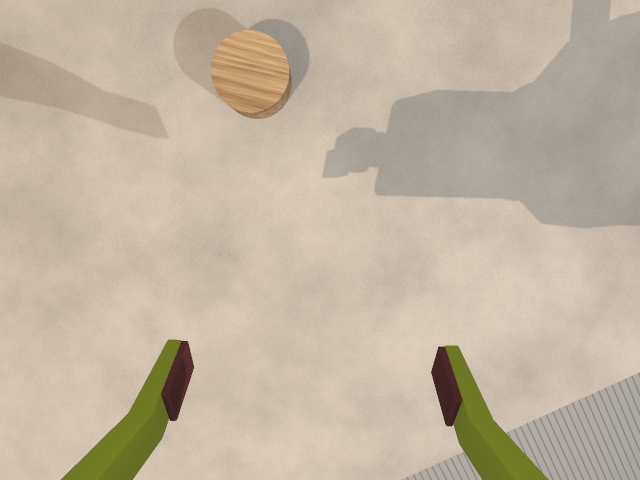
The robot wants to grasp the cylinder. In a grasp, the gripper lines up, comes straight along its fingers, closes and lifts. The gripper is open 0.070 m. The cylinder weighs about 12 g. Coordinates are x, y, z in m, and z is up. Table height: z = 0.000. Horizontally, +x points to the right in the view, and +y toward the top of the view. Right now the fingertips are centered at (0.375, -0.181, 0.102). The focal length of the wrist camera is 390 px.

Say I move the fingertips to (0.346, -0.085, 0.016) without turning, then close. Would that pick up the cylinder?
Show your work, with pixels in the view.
Open fingertips: (176, 77) and (326, 81)
Their height above the table: 0.016 m
Way in: clear.
The fingers overlap it by 0.007 m from their tips.
Width at the pads: 0.035 m
Once gripped, the pads press on it head-on.
Weight: about 12 g
Center of mass: (253, 77)
The pads can hold that.
Answer: Yes

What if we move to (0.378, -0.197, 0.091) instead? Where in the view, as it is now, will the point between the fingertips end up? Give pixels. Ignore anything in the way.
(321, 387)

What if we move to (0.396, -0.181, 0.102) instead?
(385, 356)

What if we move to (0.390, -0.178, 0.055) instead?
(350, 296)

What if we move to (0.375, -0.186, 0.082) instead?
(313, 341)
